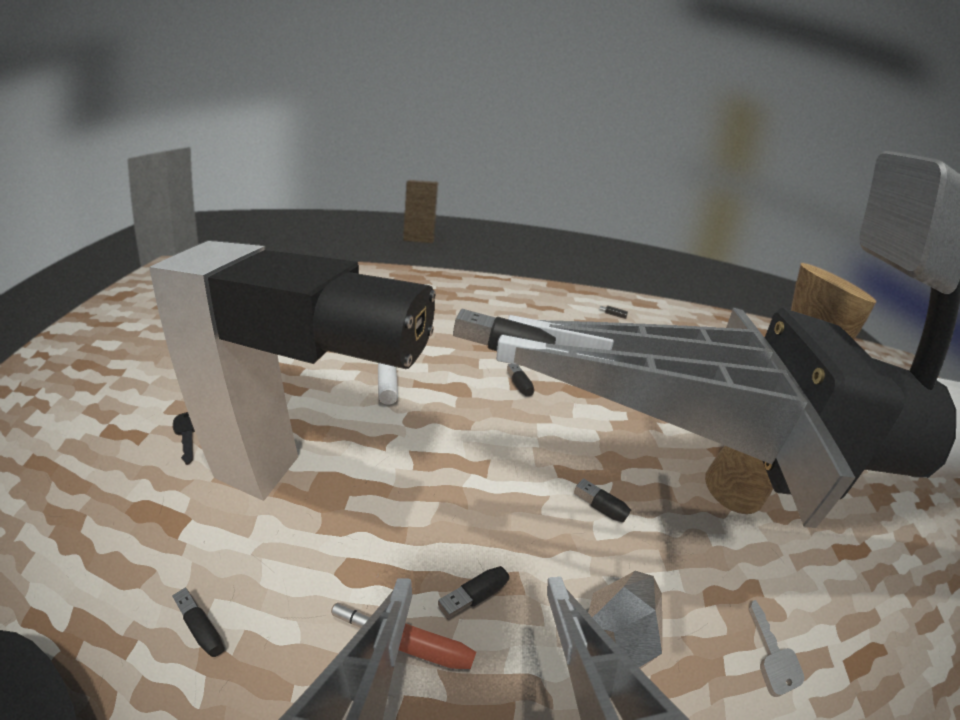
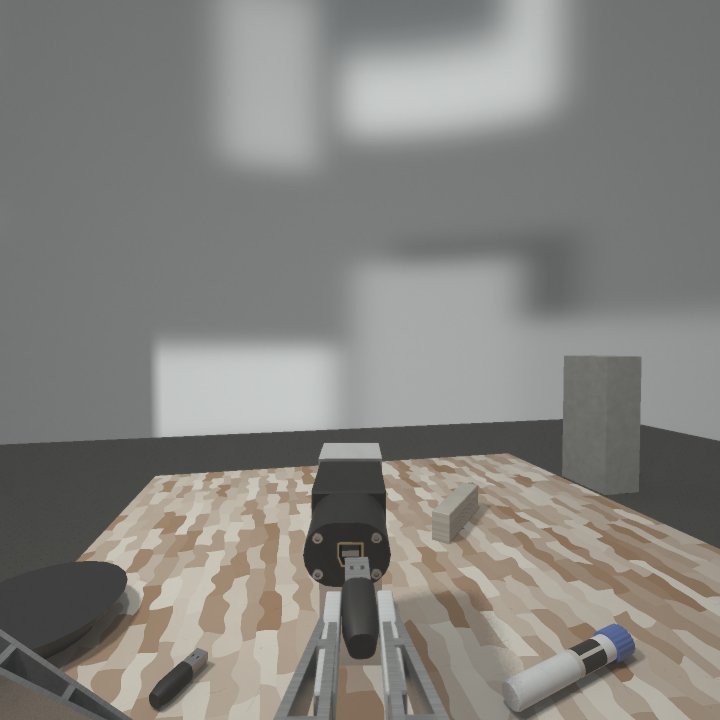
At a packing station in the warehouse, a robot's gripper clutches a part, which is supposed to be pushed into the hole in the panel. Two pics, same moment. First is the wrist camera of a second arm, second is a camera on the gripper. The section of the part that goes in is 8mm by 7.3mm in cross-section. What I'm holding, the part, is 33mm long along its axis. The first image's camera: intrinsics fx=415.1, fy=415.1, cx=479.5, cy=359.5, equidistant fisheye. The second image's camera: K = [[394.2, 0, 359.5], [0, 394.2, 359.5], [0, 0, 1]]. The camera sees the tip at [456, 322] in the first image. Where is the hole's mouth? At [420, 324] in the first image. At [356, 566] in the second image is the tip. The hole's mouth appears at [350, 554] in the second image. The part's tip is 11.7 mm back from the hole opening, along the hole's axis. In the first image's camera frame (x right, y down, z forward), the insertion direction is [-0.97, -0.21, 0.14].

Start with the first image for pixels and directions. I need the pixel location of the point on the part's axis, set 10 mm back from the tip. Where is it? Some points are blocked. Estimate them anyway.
[485, 330]

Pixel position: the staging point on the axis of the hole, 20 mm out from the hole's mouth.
[478, 336]

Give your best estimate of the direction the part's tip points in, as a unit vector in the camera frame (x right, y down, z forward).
[-0.96, -0.27, 0.05]

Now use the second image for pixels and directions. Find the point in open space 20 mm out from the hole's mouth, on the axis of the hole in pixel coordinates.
[349, 587]

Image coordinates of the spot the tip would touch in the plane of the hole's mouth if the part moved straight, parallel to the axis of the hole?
[356, 549]

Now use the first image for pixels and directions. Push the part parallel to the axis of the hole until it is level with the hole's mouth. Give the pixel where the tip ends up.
[423, 316]

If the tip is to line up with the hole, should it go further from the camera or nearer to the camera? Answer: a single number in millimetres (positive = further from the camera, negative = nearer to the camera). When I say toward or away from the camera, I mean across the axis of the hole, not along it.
-1.1

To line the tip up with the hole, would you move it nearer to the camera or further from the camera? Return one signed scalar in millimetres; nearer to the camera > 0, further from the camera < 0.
1.1

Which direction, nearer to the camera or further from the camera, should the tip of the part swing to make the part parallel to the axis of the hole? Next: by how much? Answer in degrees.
further, 5°

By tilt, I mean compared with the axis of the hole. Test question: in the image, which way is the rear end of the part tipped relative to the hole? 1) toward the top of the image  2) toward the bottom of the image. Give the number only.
2

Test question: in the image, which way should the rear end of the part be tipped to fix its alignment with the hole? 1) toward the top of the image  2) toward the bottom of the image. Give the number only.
1

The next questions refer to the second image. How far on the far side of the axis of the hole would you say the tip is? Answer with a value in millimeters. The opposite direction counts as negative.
-2.0
